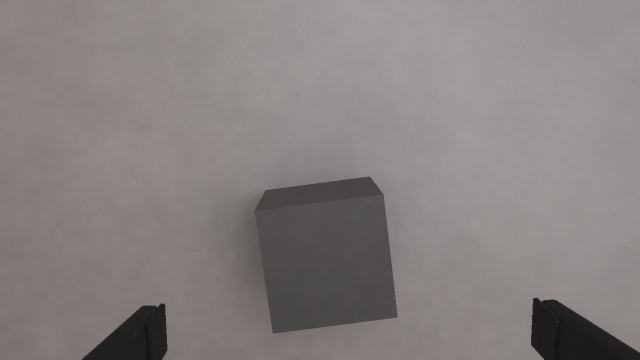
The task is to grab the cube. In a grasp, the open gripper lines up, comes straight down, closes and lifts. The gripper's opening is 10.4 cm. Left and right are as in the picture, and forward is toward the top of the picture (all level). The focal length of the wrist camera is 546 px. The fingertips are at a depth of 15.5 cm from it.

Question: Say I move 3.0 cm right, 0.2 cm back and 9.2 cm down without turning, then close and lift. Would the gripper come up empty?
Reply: Yes.

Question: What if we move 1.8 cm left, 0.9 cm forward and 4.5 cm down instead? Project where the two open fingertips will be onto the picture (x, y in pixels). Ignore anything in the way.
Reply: (149, 254) and (436, 250)

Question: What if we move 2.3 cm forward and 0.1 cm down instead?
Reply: (164, 245) and (534, 240)

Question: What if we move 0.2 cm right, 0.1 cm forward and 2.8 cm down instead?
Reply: (193, 291) and (503, 287)
